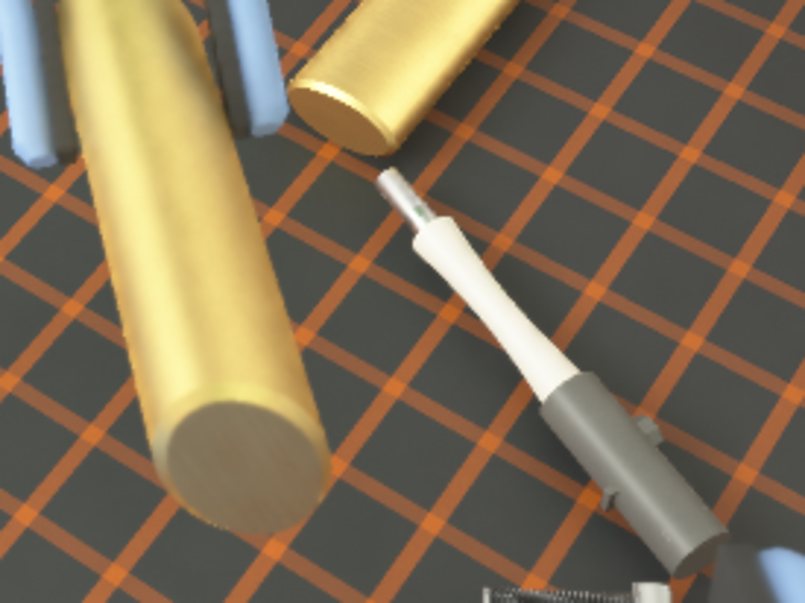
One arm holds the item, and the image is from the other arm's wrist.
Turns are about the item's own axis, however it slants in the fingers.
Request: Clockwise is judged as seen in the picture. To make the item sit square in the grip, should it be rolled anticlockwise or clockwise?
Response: clockwise
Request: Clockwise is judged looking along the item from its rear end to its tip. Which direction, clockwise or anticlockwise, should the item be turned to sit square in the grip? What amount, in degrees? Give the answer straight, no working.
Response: anticlockwise, 20 degrees
